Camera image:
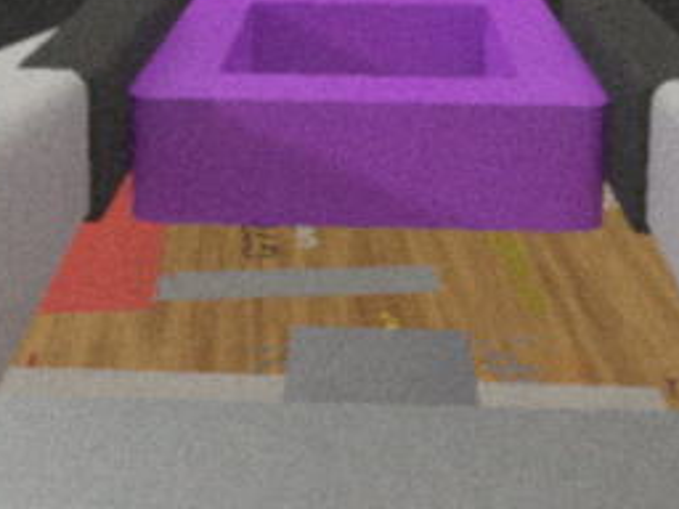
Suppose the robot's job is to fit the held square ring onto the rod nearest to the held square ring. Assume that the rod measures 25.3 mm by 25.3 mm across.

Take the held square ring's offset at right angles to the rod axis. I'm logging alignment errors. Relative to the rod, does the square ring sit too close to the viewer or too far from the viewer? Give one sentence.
It sits too close to the viewer.
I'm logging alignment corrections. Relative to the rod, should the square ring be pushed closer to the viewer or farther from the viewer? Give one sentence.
It should be pushed farther from the viewer.
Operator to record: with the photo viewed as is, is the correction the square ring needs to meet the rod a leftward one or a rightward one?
Rightward
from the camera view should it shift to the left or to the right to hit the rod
to the right
